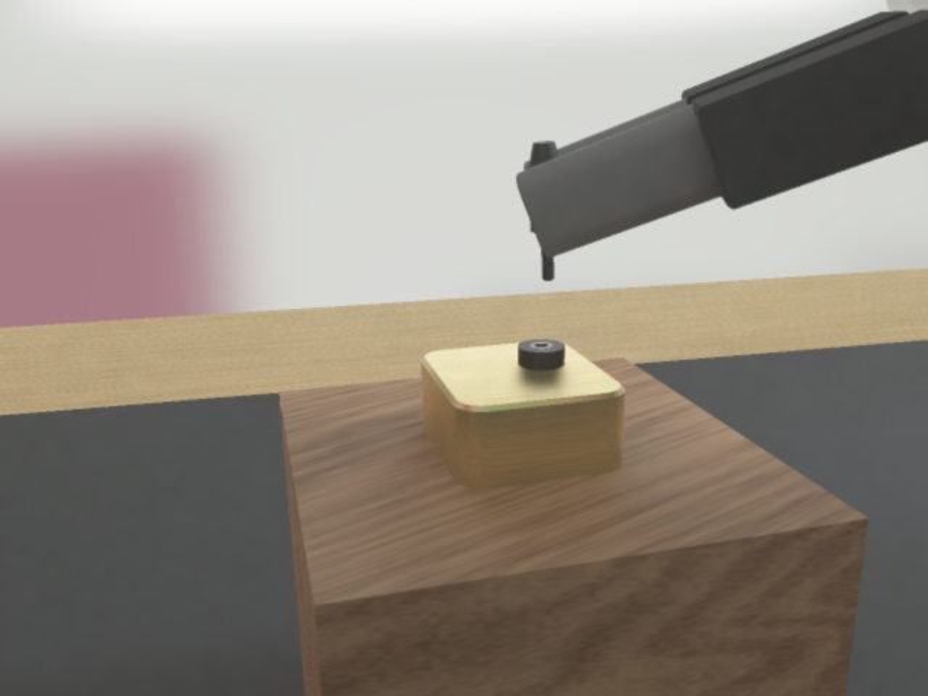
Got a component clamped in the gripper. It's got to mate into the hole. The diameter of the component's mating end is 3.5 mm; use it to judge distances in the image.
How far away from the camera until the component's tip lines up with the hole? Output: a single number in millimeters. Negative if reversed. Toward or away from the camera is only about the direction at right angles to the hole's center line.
-1.2

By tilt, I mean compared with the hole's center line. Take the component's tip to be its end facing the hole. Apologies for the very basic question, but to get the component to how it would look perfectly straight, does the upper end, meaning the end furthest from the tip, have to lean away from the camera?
Yes

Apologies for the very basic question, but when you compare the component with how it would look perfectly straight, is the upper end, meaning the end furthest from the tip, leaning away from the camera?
No
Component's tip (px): (548, 280)
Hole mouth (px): (541, 345)
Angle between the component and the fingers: 71°
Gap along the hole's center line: 18.5 mm
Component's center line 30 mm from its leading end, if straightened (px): (549, 169)
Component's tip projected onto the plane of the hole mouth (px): (547, 344)
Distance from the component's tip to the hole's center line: 2.1 mm
